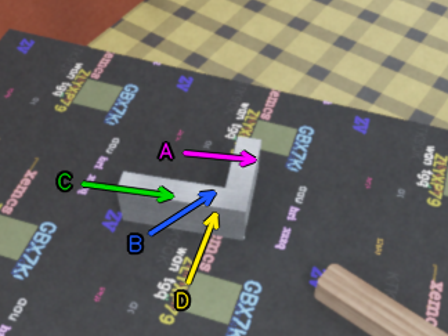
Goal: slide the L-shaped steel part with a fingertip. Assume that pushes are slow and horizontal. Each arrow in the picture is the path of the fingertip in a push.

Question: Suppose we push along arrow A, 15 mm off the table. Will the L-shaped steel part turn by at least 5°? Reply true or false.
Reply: true

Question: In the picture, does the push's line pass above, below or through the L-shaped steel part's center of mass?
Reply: Above it

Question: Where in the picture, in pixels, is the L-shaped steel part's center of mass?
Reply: (205, 196)

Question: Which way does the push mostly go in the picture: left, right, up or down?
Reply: right

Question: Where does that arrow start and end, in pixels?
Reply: From (185, 153) to (253, 159)
